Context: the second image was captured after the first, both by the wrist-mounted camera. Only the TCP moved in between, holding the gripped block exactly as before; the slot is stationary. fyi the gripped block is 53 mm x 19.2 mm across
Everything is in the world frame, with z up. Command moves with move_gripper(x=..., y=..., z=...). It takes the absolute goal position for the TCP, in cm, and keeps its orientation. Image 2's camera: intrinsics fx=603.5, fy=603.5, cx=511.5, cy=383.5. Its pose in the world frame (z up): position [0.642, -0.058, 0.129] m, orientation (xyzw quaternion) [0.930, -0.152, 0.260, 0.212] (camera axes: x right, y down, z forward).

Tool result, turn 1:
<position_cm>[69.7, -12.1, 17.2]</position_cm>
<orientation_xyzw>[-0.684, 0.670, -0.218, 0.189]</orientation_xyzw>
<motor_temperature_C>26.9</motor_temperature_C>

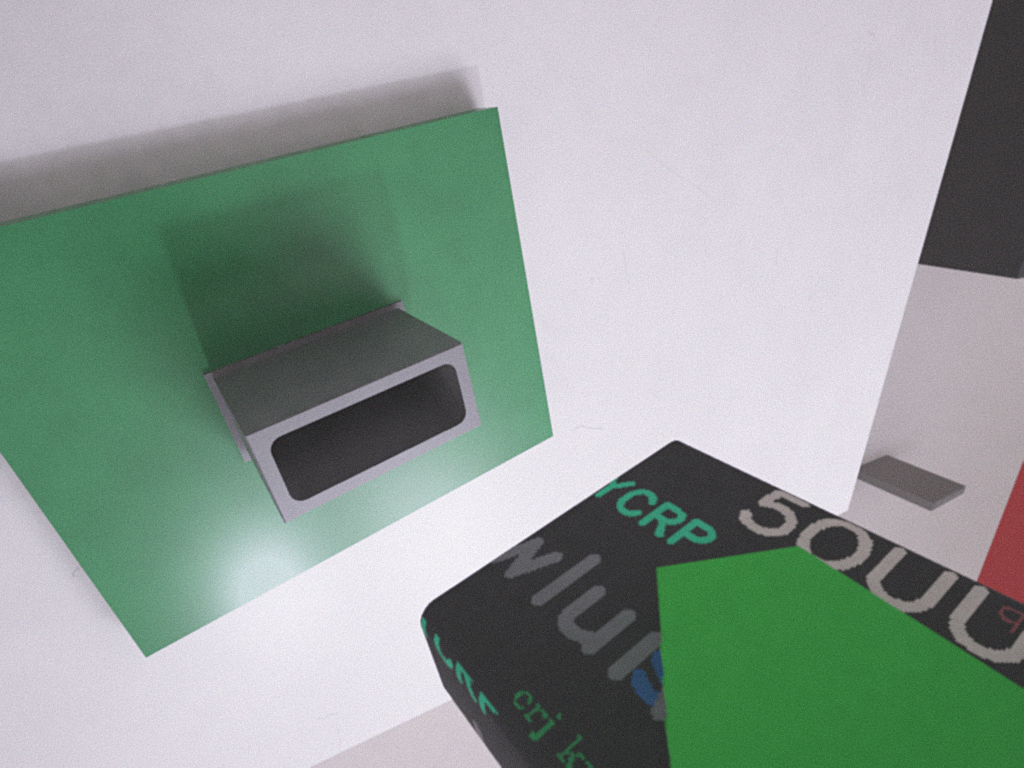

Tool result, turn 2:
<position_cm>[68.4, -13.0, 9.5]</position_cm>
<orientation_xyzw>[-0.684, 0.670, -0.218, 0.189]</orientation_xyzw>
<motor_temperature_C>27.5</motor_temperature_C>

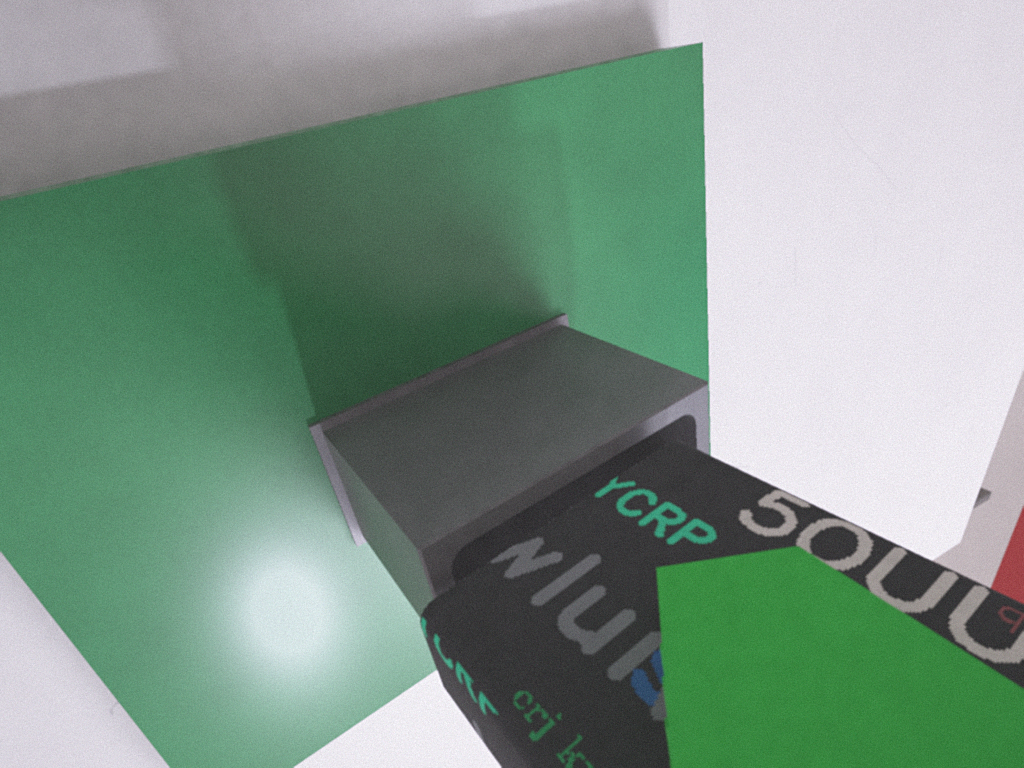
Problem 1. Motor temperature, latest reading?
27.5 C
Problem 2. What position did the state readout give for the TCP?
[68.4, -13.0, 9.5]
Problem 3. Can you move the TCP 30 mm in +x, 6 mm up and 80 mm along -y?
move_gripper(x=71.4, y=-21.0, z=10.1)
